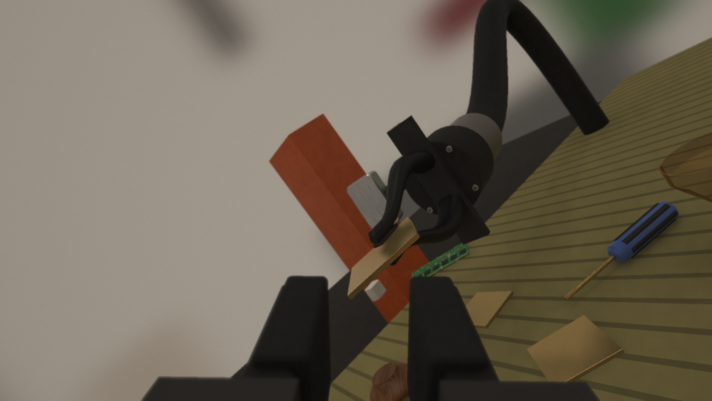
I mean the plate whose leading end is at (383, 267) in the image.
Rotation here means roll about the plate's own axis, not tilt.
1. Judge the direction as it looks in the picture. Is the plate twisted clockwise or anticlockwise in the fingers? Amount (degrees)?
8° anticlockwise
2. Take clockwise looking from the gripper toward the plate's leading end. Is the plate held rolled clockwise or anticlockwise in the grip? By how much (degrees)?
8° clockwise
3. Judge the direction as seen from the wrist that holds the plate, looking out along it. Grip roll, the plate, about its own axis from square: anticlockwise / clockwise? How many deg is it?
8° clockwise
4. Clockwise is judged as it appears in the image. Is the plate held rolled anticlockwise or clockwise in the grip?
Anticlockwise
